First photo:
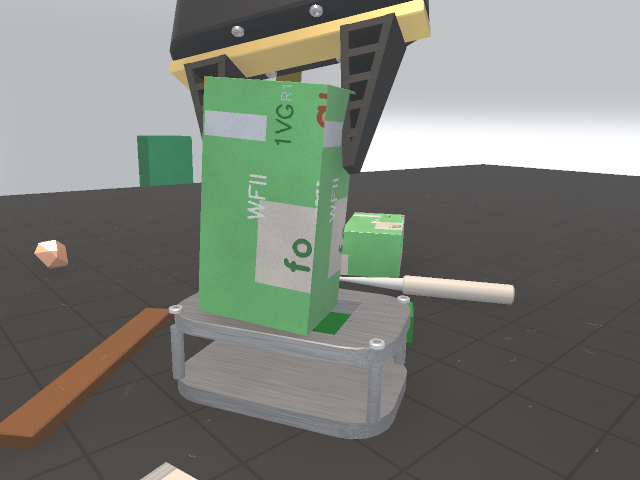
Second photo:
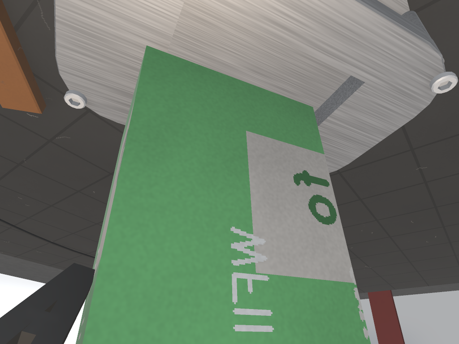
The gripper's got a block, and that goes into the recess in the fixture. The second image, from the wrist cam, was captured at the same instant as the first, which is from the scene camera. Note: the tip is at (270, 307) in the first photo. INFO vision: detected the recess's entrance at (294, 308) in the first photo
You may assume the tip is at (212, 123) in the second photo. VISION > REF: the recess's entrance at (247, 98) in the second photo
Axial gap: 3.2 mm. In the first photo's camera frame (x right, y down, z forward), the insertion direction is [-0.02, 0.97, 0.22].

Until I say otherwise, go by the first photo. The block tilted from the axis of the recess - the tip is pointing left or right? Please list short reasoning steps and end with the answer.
Tip at (270, 307)
50 mm back along its center line: (278, 185)
If it were straight, that would be at (270, 184)
The difference has a component of 7.9 px right
At about 2.62 px/mm, that's 7.9 / 2.62 = 3.0 mm
Its back end leans asin(3.0 / 50) = 3° that way, so its tip points left
Answer: left
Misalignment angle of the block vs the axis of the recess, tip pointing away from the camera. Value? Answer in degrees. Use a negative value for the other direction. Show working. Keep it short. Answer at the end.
If it were straight, the block would be seen about 69° from end-on
It's seen about 68° from end-on
Its back end leans 69 - 68 = 1° toward the camera, so its tip points away from the camera
Answer: 1
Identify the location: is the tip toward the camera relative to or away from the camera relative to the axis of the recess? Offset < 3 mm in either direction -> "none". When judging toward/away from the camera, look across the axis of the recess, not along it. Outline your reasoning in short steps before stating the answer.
The first photo: tip at (270, 307), recess at (294, 308)
The second photo: tip at (212, 123), recess at (247, 98)
Let g be the gap along the axis, d the offset away from the first photo's camera, and s the offset to the right in the first photo
s ≈ -9.9 mm
In the first photo it looks 0.4 mm out along the axis: 0.93 g + 0.36 d + 0.01 s = 0.4
In the second photo it looks 6.7 mm out along the axis: 0.67 g - 0.74 d + 0.05 s = 6.7
Solving: g = 3.2 mm, d = -6.8 mm
Answer: toward
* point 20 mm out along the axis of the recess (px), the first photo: (295, 263)
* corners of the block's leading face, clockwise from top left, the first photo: (198, 310), (242, 284), (337, 305), (306, 336)
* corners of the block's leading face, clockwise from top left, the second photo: (146, 44), (312, 106), (252, 170), (122, 137)
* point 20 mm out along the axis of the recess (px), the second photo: (247, 156)
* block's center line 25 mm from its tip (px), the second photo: (211, 199)
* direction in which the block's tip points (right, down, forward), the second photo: [-0.02, -0.84, 0.55]
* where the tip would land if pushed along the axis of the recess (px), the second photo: (213, 115)
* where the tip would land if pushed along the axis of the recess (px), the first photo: (270, 314)
